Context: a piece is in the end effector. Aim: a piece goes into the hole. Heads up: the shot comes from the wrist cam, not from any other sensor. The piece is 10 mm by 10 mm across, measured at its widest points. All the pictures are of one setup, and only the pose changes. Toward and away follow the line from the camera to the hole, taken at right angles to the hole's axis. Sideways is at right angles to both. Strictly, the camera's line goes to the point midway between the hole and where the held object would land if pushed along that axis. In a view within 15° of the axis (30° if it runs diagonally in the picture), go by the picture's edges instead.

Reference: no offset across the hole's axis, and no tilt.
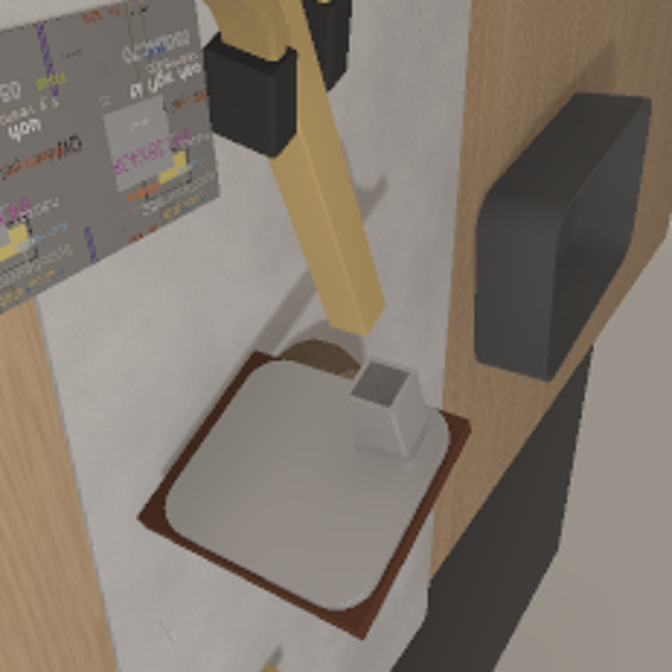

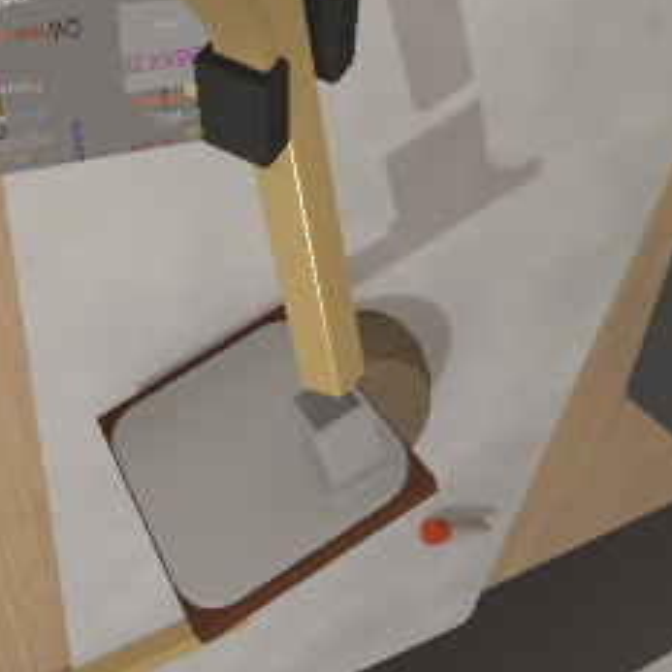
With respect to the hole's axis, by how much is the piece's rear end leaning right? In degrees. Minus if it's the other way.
9
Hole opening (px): [325, 400]
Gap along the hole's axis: 7.1 mm

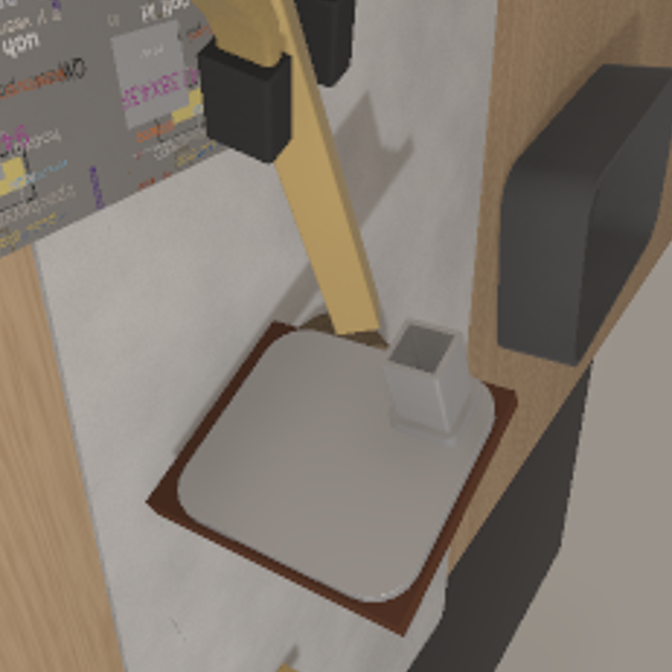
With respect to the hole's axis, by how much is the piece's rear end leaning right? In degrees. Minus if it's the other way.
0
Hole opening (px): [421, 348]
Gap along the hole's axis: 7.3 mm

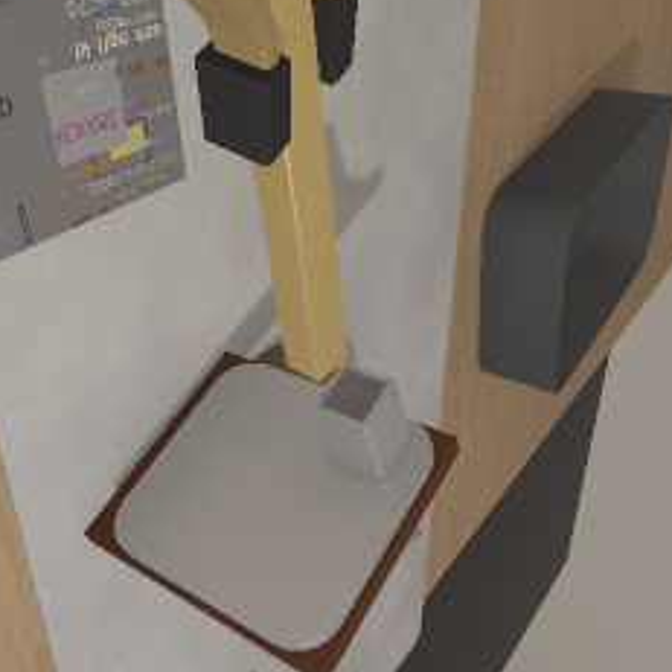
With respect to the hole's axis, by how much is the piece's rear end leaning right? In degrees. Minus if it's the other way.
10
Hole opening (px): [353, 394]
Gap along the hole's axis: 9.3 mm

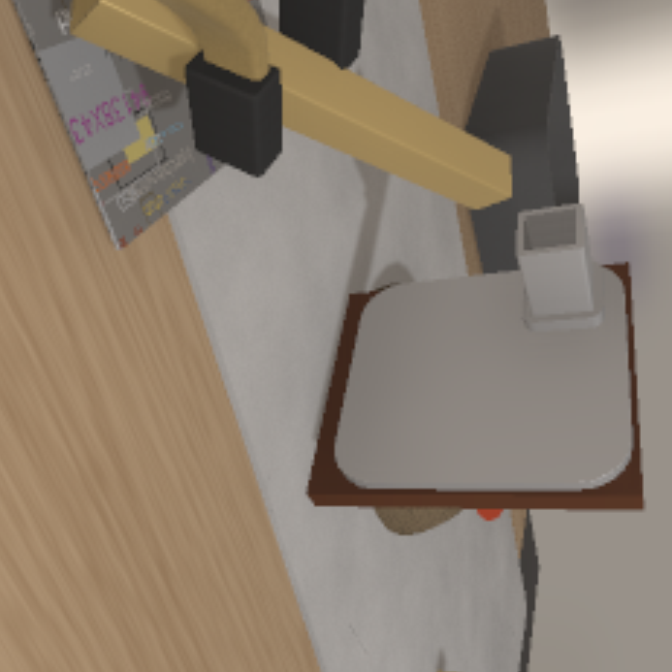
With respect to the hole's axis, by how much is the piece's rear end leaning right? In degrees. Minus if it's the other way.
-28
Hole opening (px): [549, 229]
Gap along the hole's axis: 14.0 mm

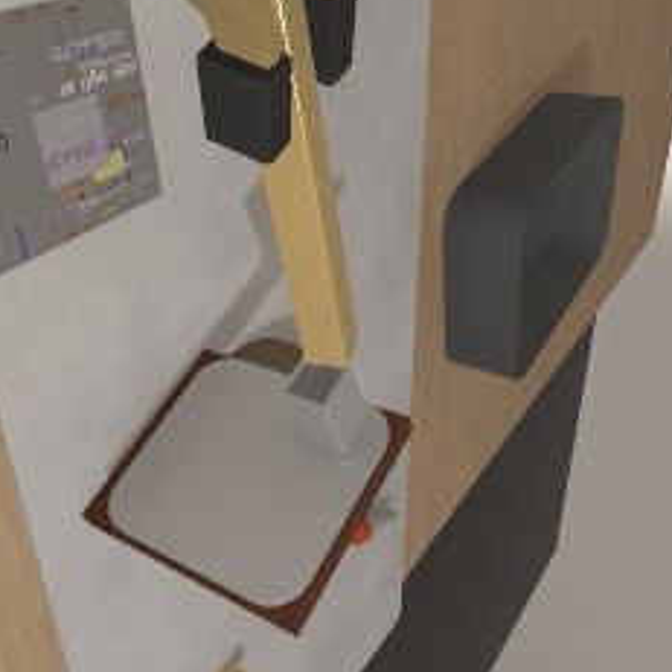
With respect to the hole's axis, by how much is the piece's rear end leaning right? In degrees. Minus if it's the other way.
8
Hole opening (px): [315, 381]
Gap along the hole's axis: 23.4 mm

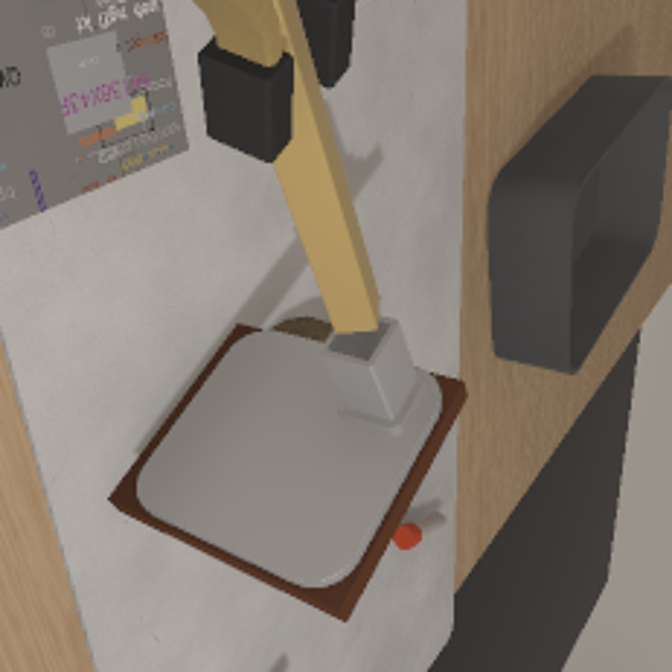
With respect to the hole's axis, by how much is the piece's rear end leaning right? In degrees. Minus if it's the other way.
2
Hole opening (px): [358, 336]
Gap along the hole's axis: 4.7 mm

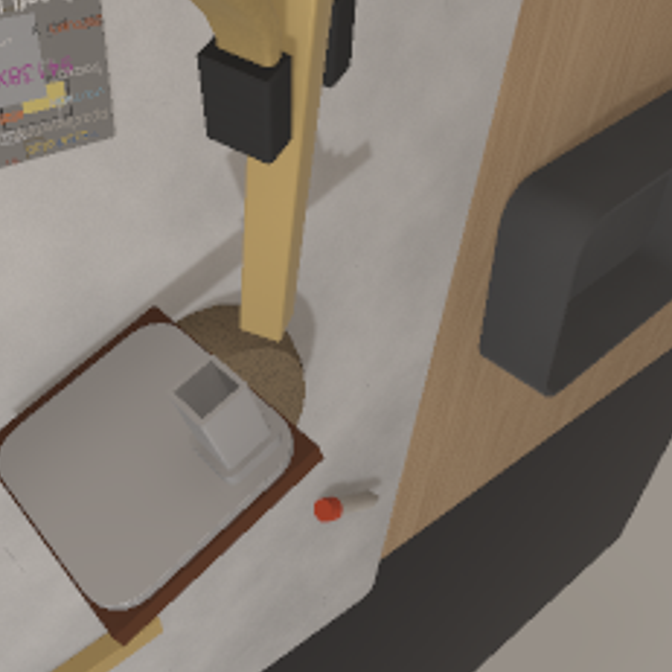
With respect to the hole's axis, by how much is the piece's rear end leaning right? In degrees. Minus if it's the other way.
17
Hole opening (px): [206, 389]
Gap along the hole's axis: 4.1 mm
